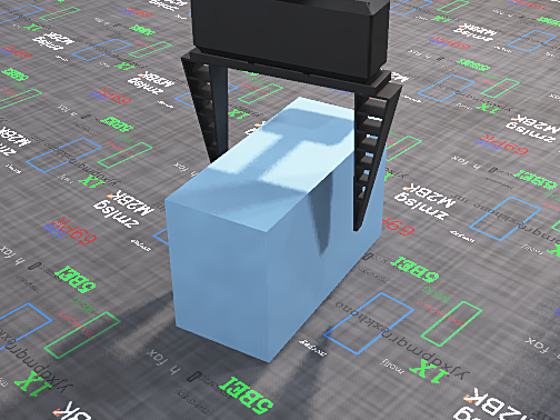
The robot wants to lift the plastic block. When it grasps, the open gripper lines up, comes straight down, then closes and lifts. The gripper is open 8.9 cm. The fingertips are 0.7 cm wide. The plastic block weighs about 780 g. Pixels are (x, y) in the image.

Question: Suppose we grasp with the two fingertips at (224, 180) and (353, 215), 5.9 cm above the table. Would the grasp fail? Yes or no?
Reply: No
